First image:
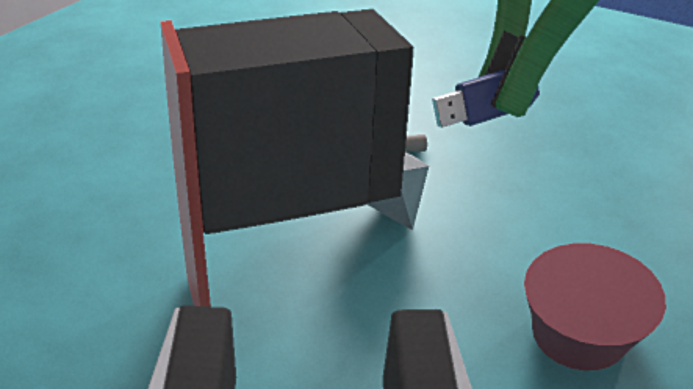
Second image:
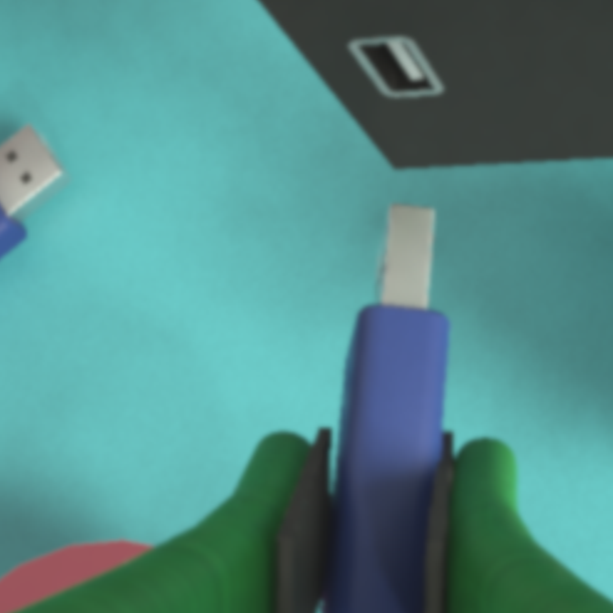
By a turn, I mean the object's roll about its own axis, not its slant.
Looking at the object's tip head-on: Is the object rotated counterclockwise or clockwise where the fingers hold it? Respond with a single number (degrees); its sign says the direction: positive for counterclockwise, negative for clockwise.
9
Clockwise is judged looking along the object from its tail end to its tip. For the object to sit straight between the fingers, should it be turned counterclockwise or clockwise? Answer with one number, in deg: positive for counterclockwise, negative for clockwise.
9
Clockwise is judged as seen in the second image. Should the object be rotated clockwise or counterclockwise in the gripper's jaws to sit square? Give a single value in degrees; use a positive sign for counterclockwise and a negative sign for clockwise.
9
